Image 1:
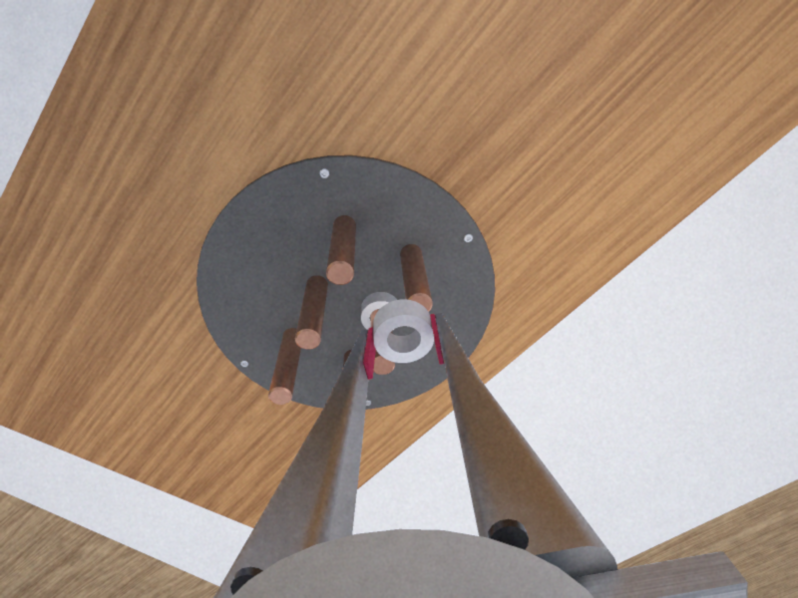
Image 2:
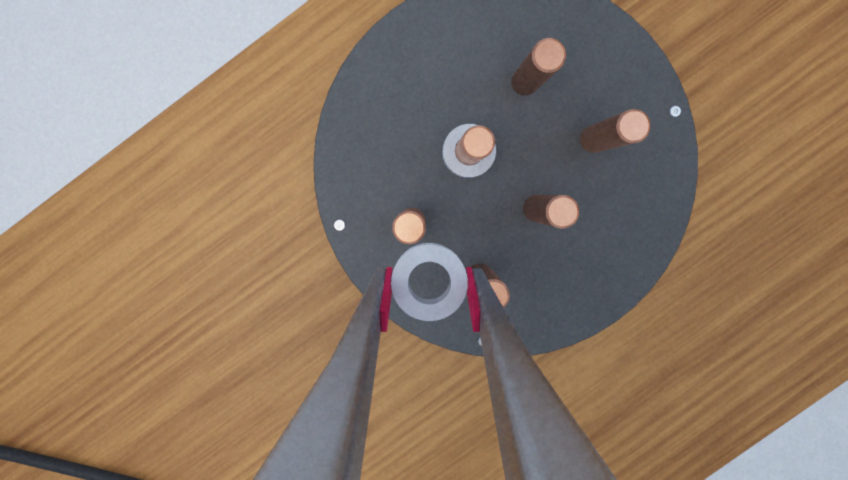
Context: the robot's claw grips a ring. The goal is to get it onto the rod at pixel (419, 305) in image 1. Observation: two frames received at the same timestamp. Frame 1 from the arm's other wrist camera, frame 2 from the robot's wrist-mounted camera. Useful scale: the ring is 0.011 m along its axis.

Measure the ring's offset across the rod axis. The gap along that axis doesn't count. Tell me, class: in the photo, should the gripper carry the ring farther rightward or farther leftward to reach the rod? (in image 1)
It should carry it farther rightward.

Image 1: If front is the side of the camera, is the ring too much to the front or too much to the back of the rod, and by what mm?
Too much to the front, 13.7 mm.

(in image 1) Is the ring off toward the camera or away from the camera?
toward the camera
